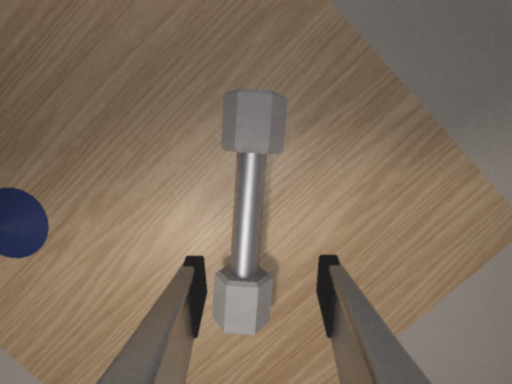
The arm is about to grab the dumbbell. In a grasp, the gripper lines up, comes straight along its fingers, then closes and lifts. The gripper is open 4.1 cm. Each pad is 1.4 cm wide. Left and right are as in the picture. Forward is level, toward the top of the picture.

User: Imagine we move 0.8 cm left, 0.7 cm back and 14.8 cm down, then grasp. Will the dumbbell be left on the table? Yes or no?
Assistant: No

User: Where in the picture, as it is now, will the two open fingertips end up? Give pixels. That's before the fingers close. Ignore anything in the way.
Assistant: (226, 209) and (275, 209)

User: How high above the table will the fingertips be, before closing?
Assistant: 1.7 cm
